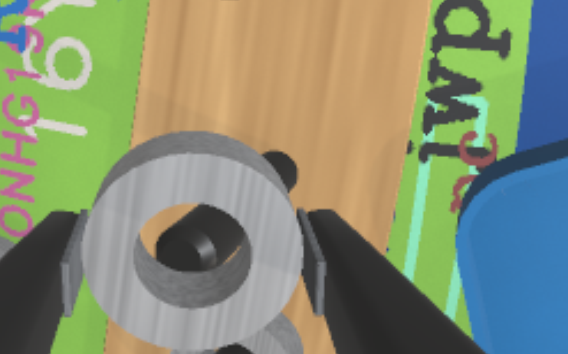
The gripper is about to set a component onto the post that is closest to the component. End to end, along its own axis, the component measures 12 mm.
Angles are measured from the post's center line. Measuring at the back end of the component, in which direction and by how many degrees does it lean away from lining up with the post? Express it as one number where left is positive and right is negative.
-21°
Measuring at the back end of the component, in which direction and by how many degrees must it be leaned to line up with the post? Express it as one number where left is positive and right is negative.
+21°
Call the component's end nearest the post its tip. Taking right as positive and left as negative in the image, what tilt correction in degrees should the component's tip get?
21°
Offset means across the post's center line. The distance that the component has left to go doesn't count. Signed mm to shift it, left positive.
4.4 mm
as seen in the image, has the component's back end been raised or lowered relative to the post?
it's been lowered.
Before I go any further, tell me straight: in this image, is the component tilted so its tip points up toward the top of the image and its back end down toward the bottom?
Yes
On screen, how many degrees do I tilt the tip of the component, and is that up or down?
3°, down
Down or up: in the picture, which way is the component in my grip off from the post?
up
